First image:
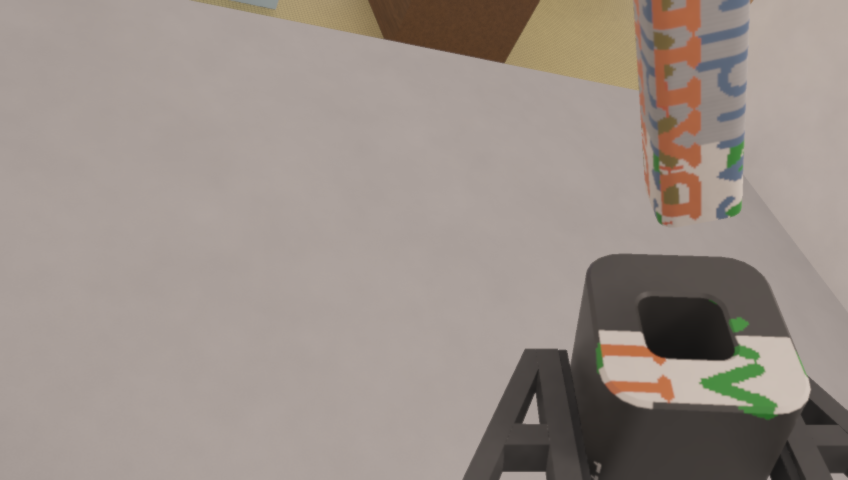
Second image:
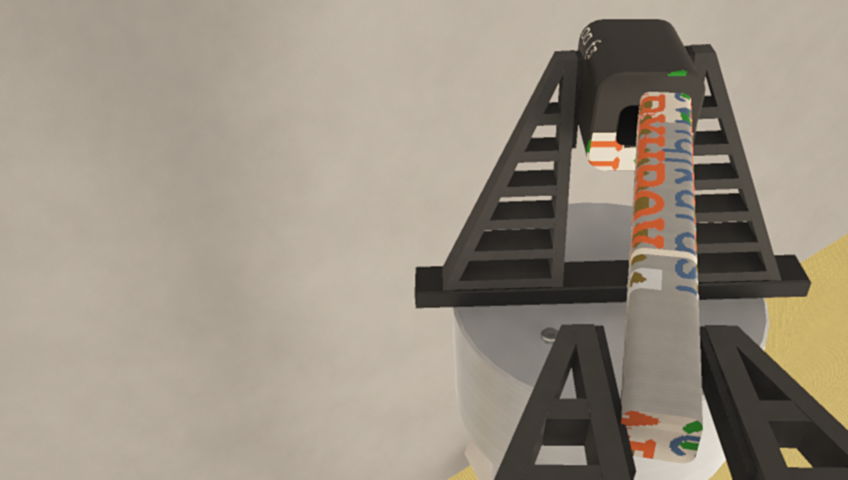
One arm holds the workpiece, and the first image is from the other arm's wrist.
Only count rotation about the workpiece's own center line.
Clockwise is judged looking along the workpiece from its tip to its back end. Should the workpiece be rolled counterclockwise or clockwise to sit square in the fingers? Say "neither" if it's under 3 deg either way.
counterclockwise
